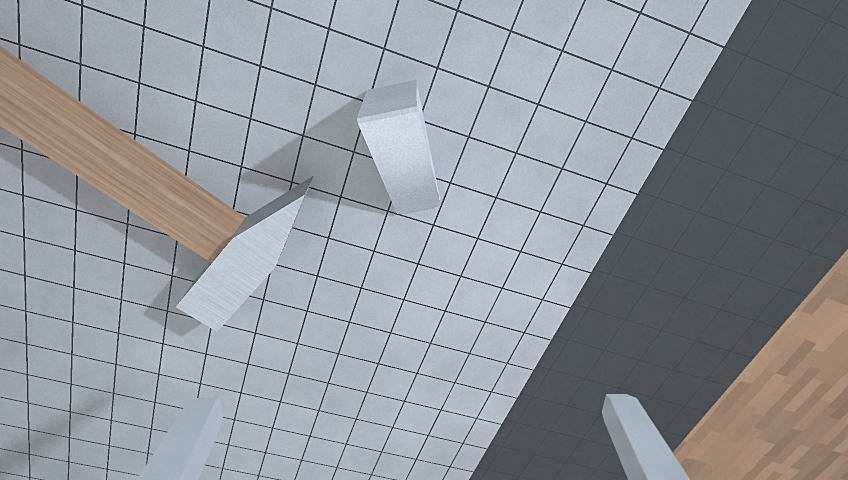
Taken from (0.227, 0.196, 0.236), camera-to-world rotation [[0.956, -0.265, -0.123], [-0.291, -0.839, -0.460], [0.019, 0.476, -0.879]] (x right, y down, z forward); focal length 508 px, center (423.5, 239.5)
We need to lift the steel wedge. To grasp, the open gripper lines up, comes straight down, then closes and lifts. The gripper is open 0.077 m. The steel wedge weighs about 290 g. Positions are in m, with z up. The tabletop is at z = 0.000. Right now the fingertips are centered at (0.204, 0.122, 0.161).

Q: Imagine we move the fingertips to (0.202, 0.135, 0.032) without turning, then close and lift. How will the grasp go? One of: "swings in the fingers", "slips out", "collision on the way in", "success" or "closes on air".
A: success

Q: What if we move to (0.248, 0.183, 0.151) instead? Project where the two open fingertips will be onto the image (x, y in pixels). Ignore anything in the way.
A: (317, 14) and (814, 17)
